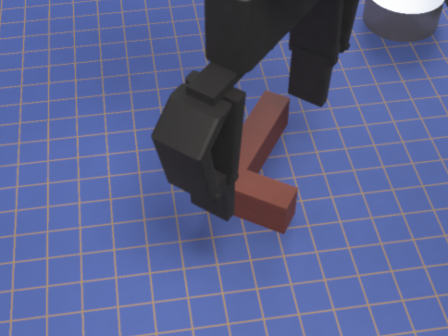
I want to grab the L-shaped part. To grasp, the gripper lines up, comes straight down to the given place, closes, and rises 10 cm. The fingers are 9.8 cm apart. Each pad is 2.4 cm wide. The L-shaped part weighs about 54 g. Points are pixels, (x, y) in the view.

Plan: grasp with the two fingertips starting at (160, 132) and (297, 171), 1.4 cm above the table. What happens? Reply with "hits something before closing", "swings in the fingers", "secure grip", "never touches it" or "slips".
secure grip
